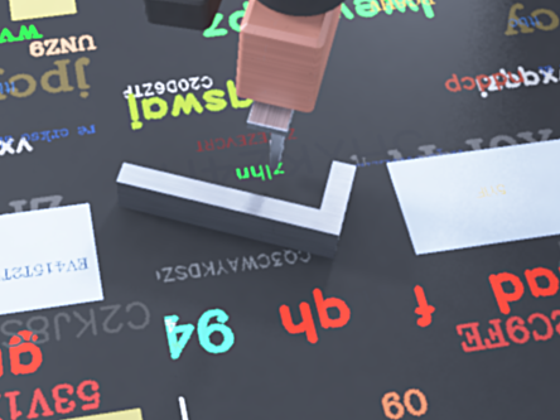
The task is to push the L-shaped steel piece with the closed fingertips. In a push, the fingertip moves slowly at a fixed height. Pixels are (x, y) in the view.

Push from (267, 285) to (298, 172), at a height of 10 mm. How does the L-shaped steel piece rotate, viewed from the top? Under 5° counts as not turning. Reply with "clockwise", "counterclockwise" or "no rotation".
counterclockwise
